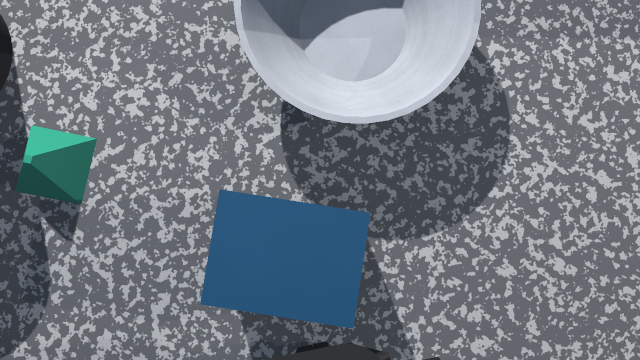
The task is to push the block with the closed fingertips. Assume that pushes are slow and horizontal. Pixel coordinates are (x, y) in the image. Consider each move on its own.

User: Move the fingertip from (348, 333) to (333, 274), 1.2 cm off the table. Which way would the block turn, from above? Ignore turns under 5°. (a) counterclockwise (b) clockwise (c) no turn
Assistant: a

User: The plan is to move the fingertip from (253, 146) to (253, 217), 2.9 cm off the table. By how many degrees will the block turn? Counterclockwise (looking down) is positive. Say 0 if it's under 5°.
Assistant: 22

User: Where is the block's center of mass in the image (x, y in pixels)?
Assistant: (290, 252)
